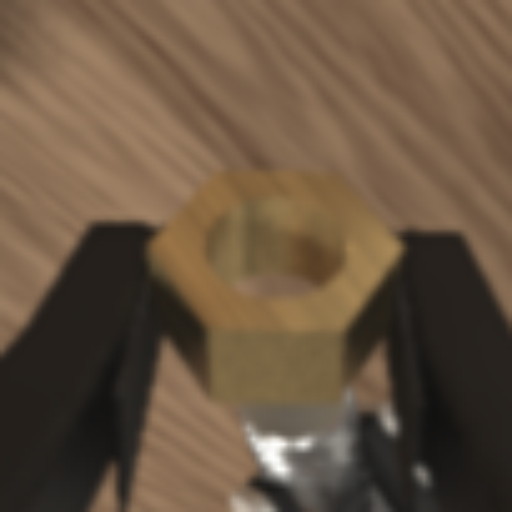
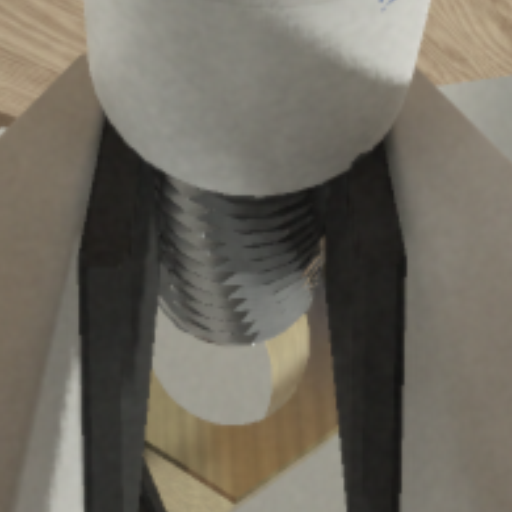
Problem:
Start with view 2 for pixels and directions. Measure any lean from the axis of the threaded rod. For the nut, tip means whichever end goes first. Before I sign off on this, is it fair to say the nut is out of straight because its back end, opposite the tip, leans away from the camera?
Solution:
Yes
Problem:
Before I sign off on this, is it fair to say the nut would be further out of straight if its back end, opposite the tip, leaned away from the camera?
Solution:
Yes
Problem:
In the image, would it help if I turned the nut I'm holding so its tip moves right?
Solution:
No
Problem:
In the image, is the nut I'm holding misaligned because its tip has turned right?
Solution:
Yes
